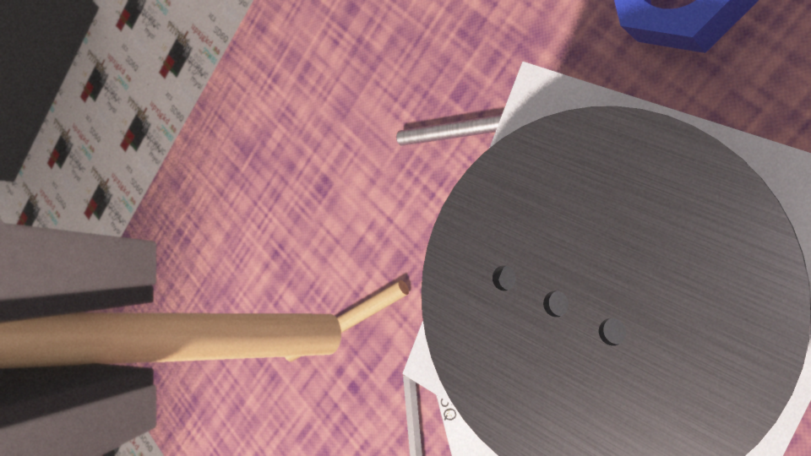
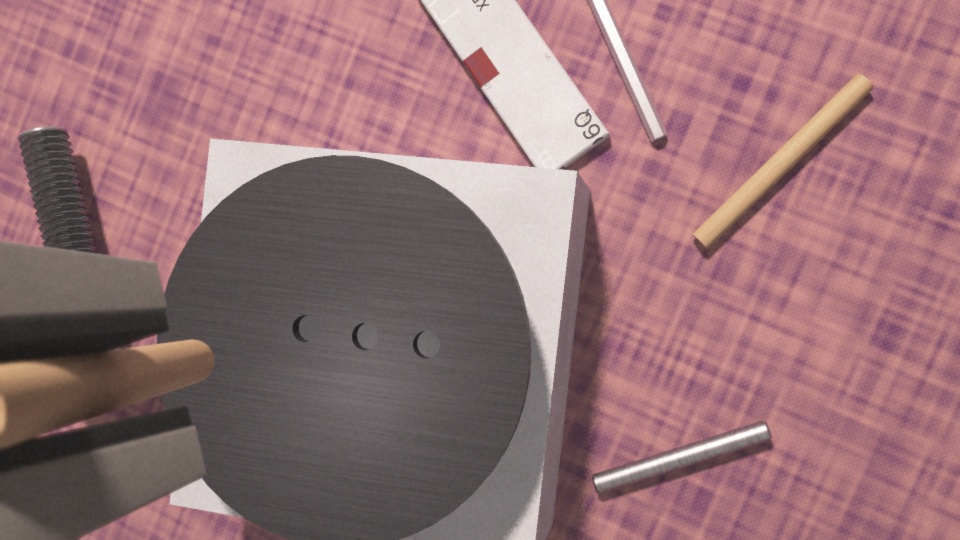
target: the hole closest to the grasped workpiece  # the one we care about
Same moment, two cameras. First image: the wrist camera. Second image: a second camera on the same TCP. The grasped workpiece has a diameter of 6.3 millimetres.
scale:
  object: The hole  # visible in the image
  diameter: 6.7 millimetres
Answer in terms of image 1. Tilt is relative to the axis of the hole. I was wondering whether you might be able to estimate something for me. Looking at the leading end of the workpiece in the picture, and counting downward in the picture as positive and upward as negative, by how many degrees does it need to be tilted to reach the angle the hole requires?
-5.6°
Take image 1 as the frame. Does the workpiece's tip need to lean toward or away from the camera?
It needs to lean away from the camera.
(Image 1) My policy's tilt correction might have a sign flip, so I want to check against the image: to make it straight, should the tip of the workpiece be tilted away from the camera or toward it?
The tip should be tilted away from the camera.
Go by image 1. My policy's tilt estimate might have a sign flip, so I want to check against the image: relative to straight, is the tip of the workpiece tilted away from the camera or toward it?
The tip is tilted toward the camera.
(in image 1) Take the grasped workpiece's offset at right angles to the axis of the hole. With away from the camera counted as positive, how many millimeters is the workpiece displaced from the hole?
4.0 mm
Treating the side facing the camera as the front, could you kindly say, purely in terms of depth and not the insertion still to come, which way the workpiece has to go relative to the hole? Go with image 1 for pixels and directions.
Toward the front
